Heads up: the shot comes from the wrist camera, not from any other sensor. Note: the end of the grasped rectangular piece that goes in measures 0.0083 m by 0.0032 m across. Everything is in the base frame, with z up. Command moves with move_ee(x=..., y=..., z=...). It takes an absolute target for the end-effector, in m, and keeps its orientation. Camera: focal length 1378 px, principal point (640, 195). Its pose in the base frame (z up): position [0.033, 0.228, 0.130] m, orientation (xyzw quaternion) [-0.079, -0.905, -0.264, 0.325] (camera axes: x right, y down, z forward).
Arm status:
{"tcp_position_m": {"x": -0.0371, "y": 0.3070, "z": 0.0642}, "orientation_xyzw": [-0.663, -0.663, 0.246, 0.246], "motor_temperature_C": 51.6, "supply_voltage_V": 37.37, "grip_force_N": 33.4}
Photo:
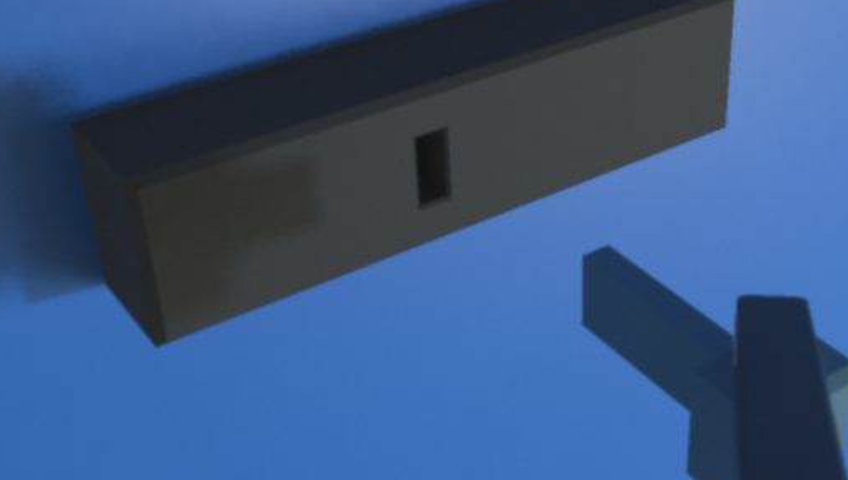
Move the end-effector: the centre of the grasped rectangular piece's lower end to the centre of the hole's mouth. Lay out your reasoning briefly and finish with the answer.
Now at {"x": -0.0371, "y": 0.3070, "z": 0.0642}
Move by {"x": 0.0009, "y": 0.0001, "z": -0.0284}
x: -0.0371 + 0.0009 = -0.0362
y: 0.3070 + 0.0001 = 0.3071
z: 0.0642 - 0.0284 = 0.0358
Answer: move_ee(x=-0.0362, y=0.3071, z=0.0358)
